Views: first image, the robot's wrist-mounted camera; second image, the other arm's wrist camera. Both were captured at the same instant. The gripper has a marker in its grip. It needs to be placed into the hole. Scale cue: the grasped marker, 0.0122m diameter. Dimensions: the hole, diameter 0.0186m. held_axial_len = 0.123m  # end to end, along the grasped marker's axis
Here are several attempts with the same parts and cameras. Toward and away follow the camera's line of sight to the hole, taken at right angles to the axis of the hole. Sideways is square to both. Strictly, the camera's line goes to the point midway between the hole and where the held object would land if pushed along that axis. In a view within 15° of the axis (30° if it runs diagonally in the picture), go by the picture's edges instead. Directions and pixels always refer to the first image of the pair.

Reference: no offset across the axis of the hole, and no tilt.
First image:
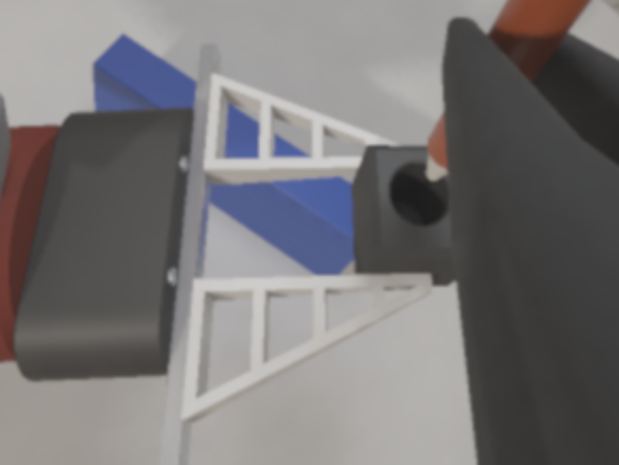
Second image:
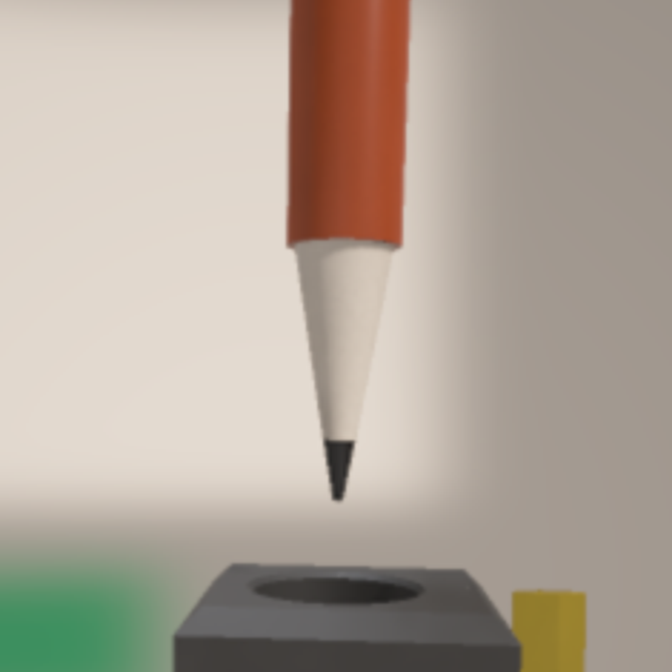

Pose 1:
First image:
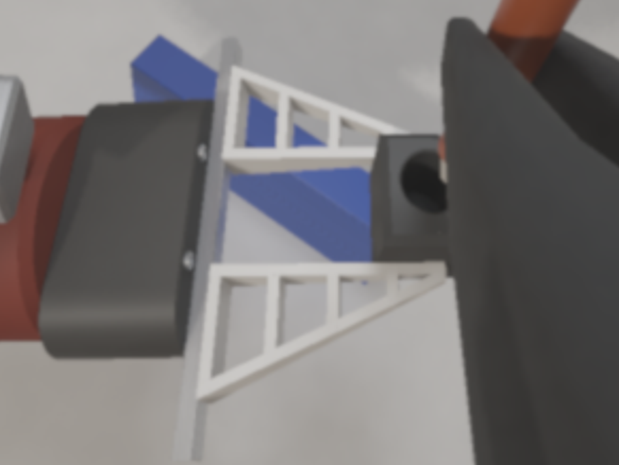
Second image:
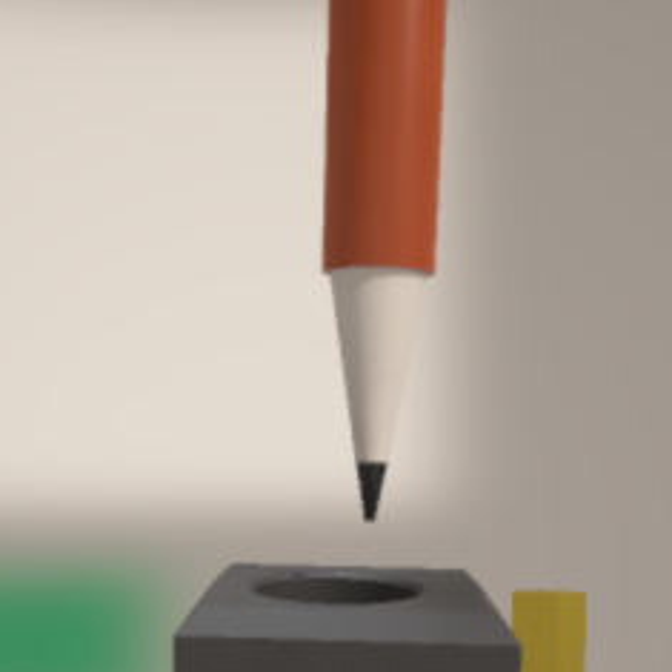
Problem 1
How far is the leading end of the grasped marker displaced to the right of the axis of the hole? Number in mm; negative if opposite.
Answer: 3
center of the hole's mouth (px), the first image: [432, 180]
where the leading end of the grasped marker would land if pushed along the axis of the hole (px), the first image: [439, 192]

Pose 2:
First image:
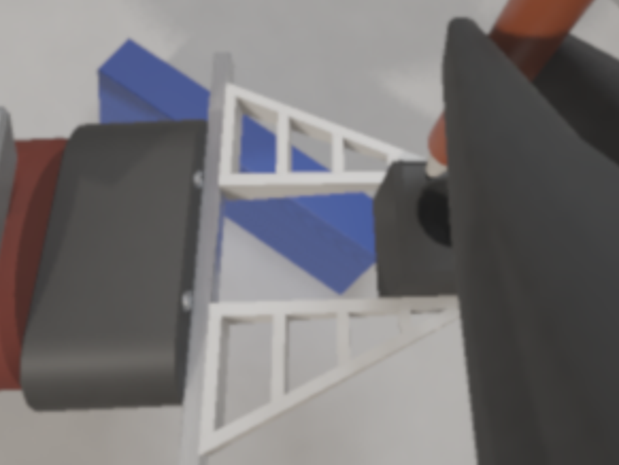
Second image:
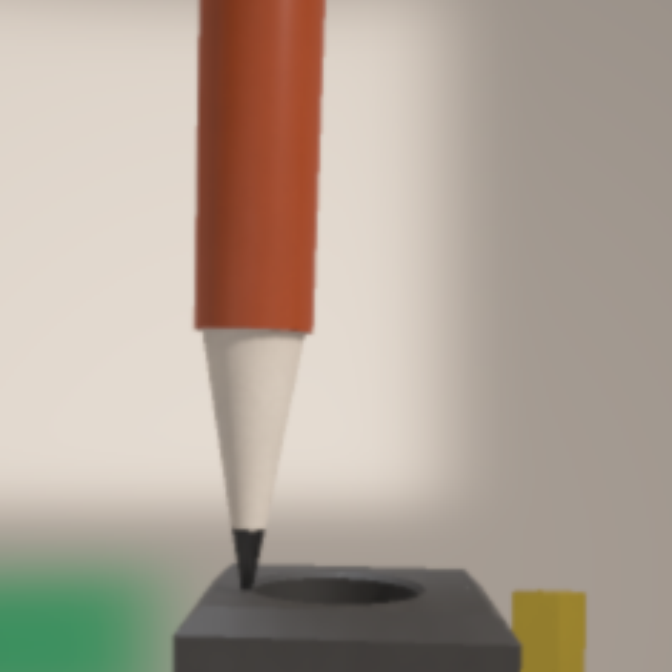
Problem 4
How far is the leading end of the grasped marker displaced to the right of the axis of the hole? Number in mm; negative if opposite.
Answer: -6
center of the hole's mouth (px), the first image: [450, 211]
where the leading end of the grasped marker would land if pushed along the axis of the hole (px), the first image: [427, 178]

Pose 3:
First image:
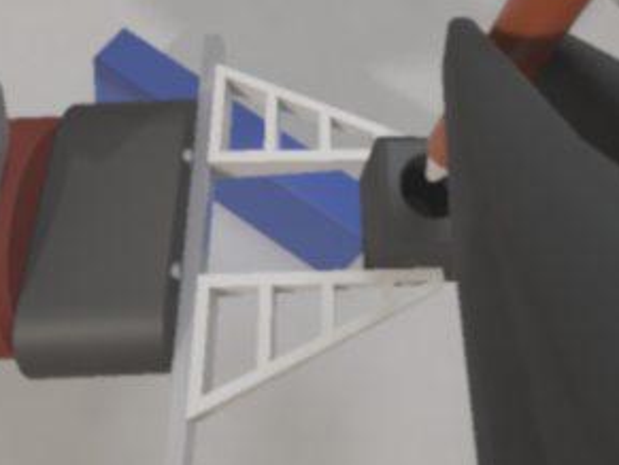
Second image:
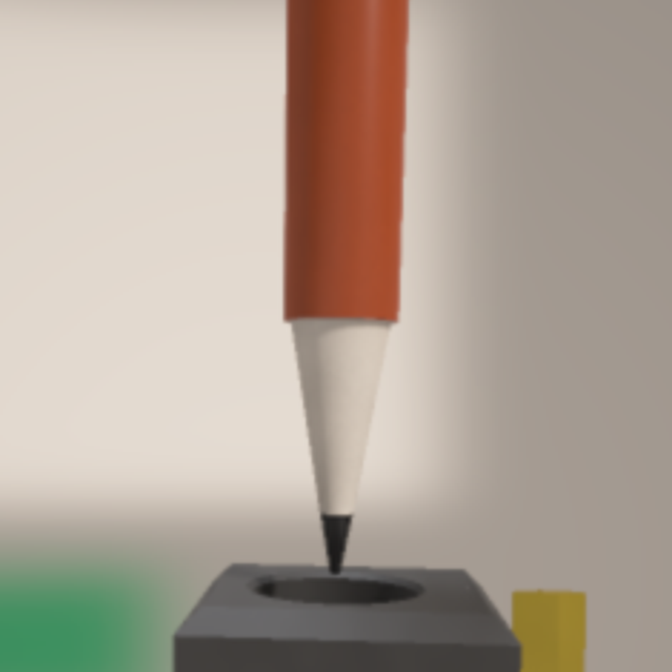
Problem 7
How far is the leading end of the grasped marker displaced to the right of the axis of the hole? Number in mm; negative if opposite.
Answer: -2
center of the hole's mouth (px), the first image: [432, 184]
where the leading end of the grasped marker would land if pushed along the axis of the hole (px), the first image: [426, 184]
